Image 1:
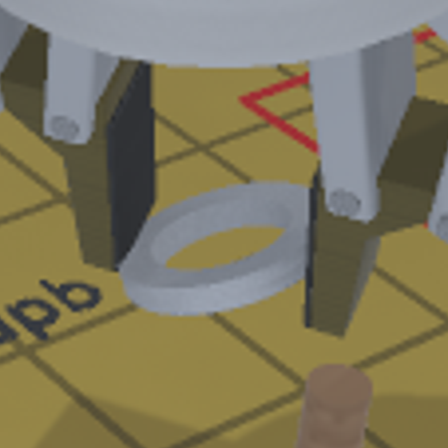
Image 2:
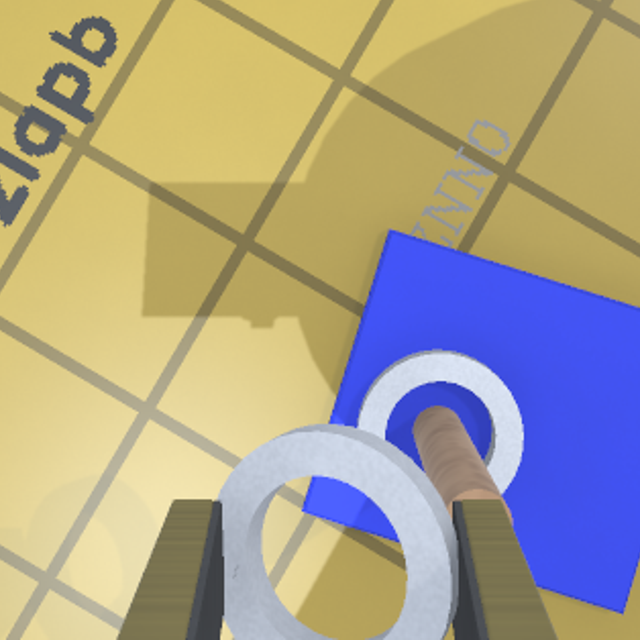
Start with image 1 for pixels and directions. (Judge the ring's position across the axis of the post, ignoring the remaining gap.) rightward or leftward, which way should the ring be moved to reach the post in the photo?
rightward

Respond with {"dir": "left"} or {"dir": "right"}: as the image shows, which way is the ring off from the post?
{"dir": "left"}

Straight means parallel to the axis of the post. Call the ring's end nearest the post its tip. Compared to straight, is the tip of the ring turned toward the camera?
Yes

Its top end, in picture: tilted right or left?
left

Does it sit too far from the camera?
Yes.

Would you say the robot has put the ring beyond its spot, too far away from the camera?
Yes
